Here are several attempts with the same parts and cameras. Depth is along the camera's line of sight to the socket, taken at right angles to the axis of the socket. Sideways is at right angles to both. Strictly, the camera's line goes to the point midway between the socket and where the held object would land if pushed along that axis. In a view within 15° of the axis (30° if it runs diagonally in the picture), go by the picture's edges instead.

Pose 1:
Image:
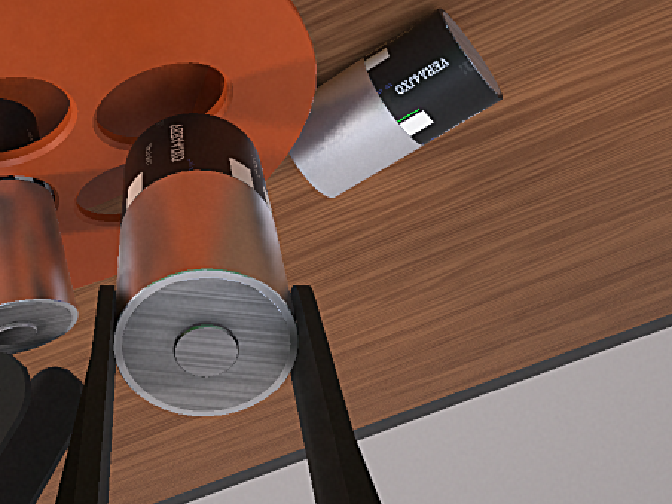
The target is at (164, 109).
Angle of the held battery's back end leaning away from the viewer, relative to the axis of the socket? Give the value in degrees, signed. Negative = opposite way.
-32
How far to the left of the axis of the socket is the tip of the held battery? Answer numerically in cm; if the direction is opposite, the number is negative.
-0.2
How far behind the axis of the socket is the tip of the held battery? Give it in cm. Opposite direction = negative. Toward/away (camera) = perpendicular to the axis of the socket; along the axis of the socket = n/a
0.3

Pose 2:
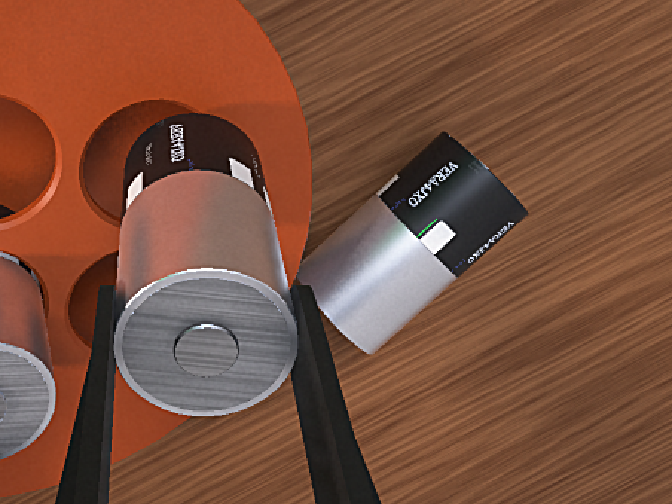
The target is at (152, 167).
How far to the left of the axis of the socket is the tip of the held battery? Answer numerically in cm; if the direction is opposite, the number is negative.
-0.8

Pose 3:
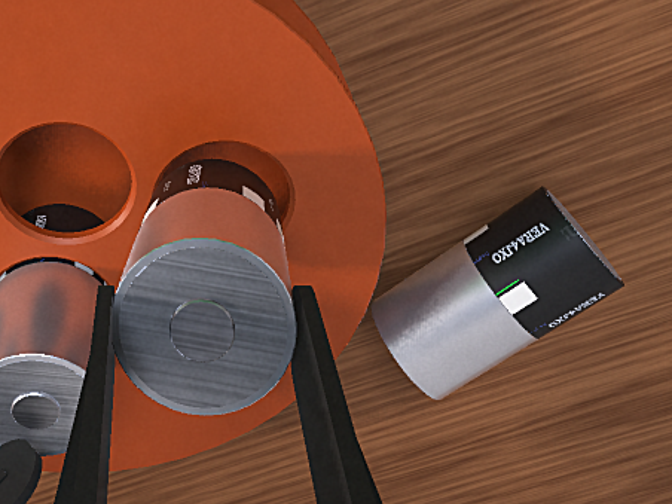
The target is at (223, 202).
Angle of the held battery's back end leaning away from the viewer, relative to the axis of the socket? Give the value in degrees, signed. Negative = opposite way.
-19
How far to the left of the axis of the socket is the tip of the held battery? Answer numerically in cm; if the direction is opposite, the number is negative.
0.3
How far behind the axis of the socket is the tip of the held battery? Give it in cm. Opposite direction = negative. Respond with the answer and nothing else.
0.0

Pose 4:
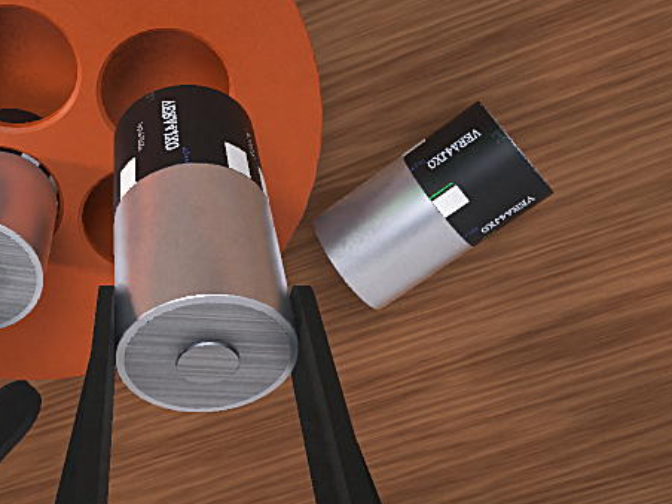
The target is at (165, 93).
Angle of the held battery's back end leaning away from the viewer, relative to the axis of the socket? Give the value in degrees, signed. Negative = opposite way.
12
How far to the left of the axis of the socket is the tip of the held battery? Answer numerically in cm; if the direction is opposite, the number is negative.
-0.4
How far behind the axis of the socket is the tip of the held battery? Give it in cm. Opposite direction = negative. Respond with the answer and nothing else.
0.0

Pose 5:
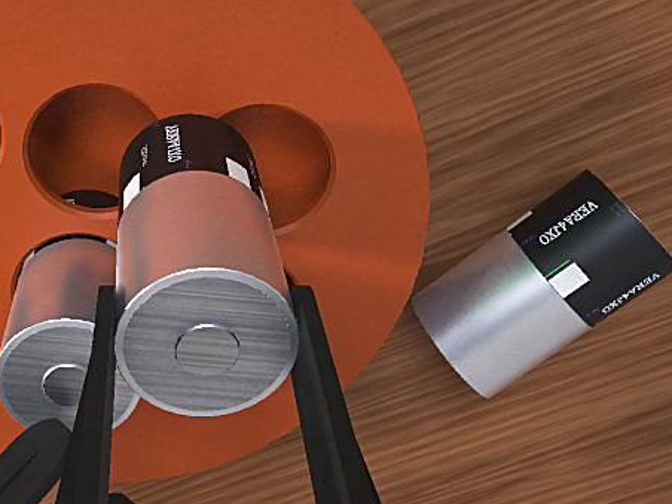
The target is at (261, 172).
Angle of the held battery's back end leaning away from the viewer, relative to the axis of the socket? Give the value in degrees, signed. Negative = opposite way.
3
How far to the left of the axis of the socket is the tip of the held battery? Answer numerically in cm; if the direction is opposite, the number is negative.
1.8
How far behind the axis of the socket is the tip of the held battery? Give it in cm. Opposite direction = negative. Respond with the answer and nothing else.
-0.4

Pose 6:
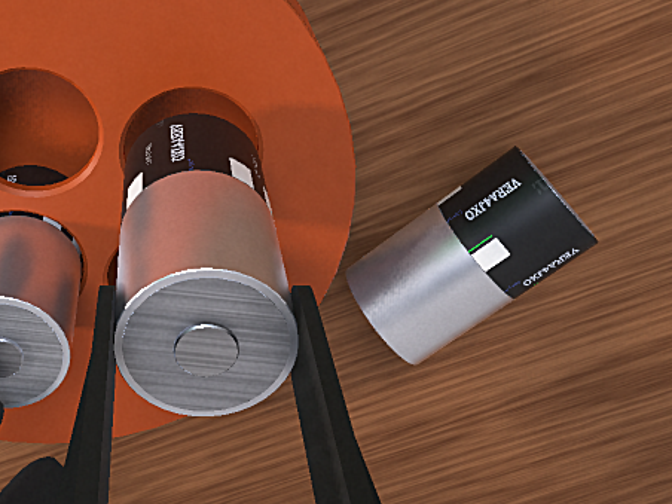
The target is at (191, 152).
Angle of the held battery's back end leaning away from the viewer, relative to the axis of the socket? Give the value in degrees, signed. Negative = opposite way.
0
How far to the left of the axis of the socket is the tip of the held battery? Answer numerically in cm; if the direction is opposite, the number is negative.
0.0
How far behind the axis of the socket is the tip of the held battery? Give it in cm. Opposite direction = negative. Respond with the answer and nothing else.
0.0

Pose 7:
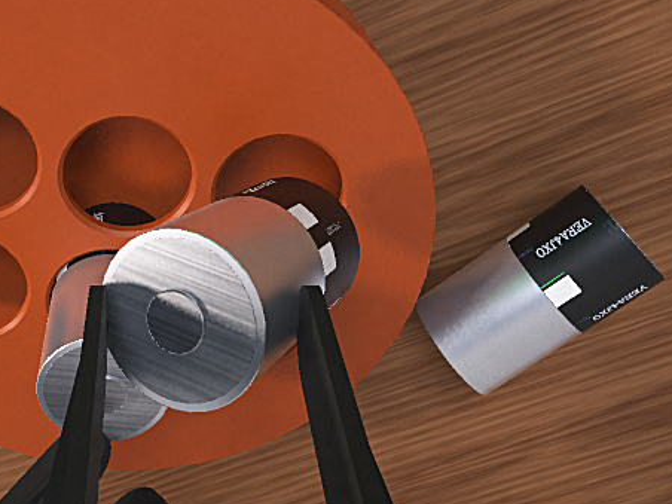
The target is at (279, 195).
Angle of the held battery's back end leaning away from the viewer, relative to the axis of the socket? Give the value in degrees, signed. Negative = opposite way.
-27
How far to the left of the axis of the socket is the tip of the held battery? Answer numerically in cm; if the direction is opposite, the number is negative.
0.0
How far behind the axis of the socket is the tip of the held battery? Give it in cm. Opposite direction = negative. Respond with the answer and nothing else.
0.0

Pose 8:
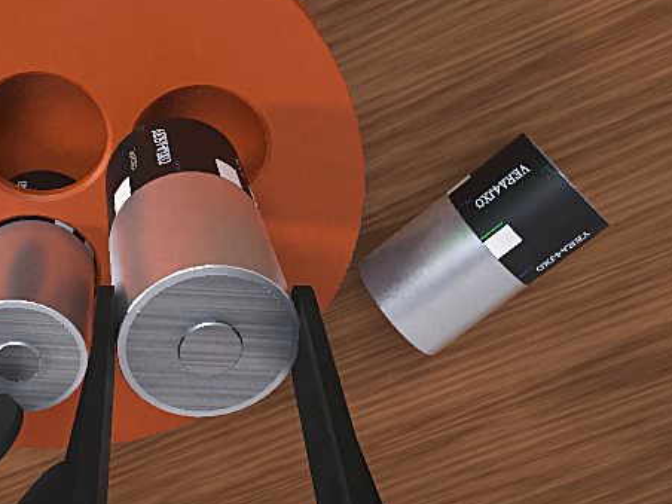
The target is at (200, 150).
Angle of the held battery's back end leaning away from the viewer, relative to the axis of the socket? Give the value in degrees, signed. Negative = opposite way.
0
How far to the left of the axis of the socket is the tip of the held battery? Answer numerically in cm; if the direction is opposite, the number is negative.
0.7
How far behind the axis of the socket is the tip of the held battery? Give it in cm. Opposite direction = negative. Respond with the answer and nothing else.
0.1
